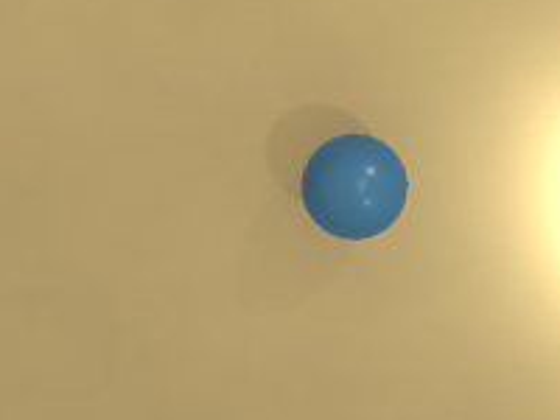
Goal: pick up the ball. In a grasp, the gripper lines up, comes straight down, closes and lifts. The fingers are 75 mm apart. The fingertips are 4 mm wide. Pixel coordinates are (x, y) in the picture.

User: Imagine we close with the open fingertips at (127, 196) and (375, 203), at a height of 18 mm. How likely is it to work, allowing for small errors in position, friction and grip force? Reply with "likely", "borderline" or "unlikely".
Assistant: unlikely
